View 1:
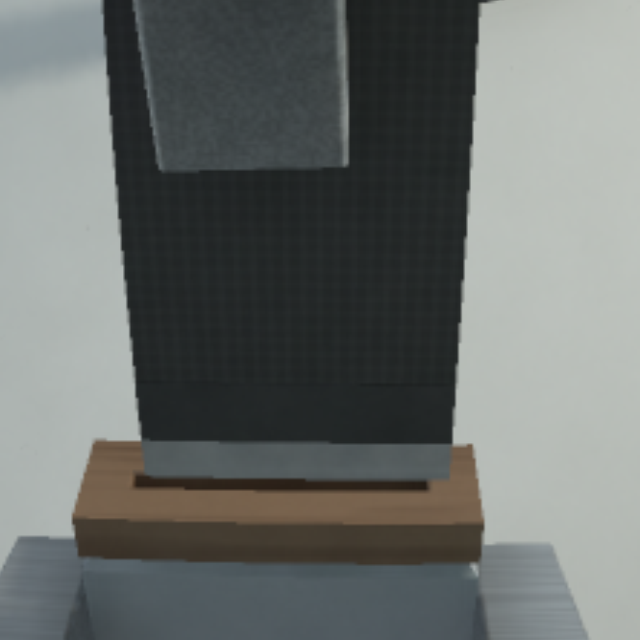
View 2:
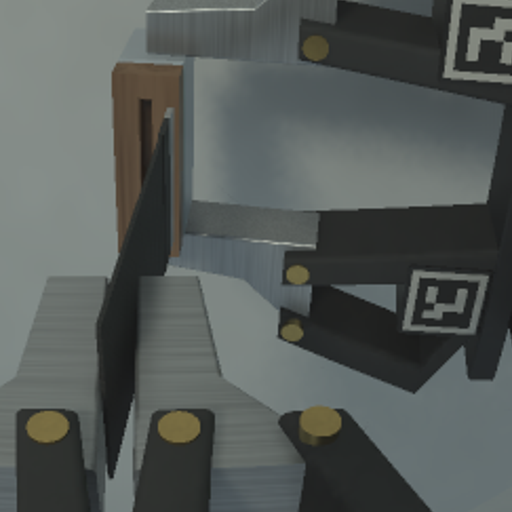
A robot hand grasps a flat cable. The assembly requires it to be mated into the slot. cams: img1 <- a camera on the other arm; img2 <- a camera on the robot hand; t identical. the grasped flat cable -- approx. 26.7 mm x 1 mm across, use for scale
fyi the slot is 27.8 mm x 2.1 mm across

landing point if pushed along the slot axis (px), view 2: (174, 162)

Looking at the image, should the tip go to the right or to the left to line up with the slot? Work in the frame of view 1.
left

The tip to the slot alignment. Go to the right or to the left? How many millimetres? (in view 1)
left, 1.6 mm
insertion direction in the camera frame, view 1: [-0.01, 0.87, 0.49]
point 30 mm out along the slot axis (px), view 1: (270, 189)
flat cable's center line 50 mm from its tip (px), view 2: (113, 376)
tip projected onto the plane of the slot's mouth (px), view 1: (297, 517)
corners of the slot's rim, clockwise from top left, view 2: (139, 100), (151, 100), (153, 234), (142, 233)

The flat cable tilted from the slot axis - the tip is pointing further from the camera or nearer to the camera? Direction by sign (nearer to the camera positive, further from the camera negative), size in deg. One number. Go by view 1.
0.0
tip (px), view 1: (296, 475)

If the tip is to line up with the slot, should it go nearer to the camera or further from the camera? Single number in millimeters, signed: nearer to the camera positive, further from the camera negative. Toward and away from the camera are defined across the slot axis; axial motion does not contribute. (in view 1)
-5.1
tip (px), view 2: (170, 176)
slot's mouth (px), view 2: (146, 170)
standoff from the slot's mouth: 4.9 mm
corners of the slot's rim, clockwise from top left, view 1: (134, 471), (426, 475), (428, 489), (130, 485)
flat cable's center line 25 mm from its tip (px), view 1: (292, 218)
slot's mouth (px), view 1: (279, 481)

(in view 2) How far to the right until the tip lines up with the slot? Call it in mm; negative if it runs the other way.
-4.3
